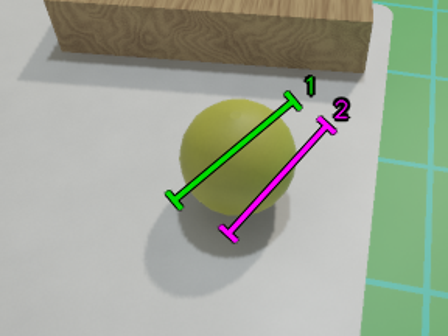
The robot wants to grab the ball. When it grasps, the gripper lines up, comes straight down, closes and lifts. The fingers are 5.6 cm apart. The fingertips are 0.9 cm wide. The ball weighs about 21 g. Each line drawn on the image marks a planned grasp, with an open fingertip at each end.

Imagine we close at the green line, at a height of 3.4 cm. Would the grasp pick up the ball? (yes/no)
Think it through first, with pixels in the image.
Open fingertips: [174, 200] and [293, 100]
Way in: clear.
The fingers overlap it by 0.6 cm from their tips.
They meet a corner or a slope.
That's too steep for friction to hold.
Answer: no
